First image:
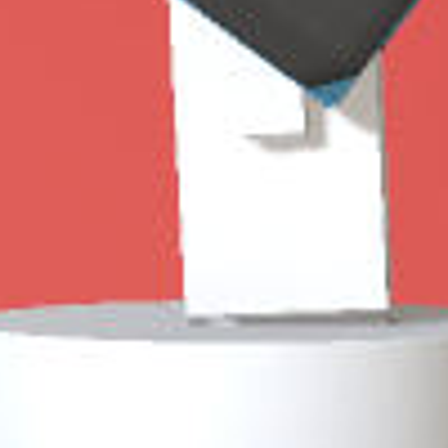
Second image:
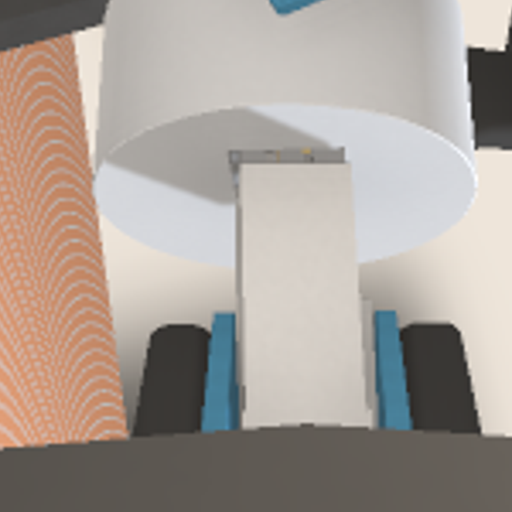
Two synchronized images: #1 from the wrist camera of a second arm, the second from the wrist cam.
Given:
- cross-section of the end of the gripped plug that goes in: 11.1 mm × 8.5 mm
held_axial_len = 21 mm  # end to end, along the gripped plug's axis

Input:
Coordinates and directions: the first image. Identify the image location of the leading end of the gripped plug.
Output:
(293, 310)
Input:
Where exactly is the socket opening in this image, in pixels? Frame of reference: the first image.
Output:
(293, 318)
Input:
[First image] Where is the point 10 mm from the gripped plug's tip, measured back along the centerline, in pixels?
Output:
(284, 134)
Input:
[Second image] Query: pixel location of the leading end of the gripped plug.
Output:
(290, 188)
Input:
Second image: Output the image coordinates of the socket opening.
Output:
(289, 182)
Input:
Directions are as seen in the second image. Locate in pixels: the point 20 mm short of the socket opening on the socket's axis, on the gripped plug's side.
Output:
(291, 428)
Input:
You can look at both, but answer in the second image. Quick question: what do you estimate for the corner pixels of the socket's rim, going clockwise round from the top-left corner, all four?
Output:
(226, 151), (344, 147), (346, 211), (239, 214)
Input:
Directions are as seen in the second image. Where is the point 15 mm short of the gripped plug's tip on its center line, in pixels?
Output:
(297, 371)
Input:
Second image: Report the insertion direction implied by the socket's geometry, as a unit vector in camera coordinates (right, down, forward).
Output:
[0.00, -0.87, 0.50]
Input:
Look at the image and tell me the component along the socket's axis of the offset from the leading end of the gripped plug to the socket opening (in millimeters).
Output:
1 mm
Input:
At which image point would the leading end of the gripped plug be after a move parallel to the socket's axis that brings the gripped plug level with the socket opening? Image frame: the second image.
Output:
(290, 182)
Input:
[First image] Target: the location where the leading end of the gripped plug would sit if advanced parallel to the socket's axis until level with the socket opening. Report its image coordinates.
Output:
(293, 319)
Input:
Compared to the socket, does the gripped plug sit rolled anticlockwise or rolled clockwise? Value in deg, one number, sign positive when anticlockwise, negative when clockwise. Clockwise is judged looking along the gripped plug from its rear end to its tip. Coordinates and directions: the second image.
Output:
-7
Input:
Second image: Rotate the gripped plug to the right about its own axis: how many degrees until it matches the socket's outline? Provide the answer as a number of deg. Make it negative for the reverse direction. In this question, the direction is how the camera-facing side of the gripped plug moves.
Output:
-7
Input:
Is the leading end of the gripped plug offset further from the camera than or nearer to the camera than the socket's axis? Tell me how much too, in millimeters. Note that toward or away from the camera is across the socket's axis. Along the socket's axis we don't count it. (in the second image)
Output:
0 mm
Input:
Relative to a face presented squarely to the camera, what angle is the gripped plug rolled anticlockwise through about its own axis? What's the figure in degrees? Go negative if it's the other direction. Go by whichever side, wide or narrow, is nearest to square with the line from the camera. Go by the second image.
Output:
-5
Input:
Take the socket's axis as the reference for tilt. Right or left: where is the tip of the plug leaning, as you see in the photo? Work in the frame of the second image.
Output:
left
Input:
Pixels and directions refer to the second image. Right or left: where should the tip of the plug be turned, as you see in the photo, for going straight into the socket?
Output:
right
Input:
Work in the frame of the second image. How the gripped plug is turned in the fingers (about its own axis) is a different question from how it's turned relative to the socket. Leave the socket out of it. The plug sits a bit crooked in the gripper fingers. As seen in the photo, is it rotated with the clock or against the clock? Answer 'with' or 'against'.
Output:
with
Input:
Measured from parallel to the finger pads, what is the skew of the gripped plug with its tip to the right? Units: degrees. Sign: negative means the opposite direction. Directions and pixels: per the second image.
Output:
-1
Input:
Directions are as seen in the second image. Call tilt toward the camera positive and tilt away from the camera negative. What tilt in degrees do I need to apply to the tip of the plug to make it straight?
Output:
-3°
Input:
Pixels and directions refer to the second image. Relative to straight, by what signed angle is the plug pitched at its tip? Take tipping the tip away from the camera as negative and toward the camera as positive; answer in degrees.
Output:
+3°
